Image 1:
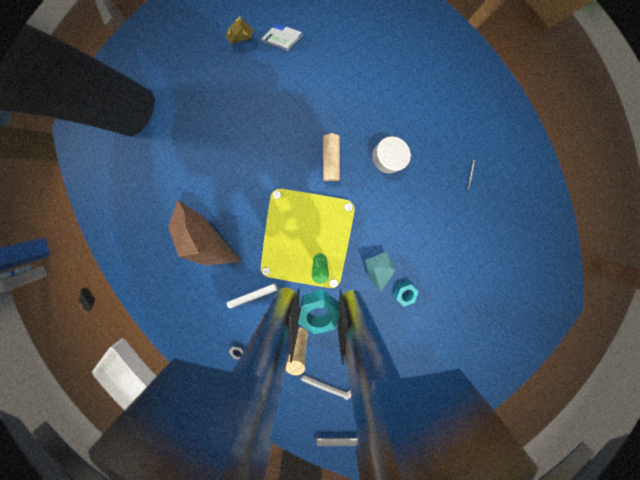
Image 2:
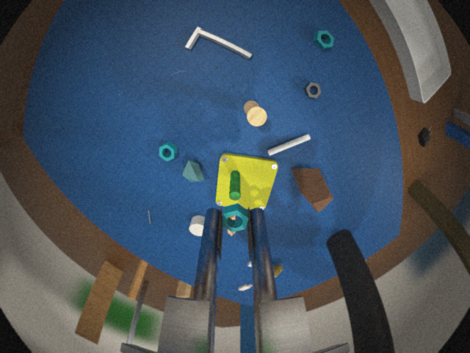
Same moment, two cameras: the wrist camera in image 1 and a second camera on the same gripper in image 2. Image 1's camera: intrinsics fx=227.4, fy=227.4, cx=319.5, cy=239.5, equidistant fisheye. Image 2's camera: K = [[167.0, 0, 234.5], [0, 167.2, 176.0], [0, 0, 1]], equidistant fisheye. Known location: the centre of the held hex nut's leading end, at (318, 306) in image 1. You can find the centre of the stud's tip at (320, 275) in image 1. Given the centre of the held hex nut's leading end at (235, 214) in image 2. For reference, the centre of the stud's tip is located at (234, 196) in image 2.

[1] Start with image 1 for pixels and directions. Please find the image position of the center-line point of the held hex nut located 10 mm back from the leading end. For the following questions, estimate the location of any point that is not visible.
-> (319, 317)
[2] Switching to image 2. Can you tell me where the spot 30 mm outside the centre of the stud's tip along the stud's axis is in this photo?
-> (234, 217)
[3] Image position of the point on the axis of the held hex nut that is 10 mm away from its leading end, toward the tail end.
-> (234, 221)
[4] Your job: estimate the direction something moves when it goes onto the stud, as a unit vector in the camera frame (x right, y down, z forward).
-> [0.01, -0.51, 0.86]
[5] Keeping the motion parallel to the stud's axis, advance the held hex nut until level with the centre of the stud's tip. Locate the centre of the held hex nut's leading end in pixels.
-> (235, 190)
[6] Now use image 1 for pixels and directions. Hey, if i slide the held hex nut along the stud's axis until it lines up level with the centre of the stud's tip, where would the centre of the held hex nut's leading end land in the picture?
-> (318, 285)
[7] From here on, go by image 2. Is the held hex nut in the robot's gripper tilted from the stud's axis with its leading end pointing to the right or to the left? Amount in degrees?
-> right, 2.3°
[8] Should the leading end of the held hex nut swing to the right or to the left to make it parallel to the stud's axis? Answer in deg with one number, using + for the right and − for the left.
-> -2.3
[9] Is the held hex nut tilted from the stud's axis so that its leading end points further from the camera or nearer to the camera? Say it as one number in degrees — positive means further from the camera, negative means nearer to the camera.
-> 7.7
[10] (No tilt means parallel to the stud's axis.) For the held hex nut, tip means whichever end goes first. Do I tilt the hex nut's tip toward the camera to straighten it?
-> Yes.
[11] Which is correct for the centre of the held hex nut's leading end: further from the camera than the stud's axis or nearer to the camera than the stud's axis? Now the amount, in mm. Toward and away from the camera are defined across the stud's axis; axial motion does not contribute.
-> nearer, 6.9 mm
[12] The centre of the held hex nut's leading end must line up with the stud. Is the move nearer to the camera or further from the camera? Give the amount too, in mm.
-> further, 6.9 mm
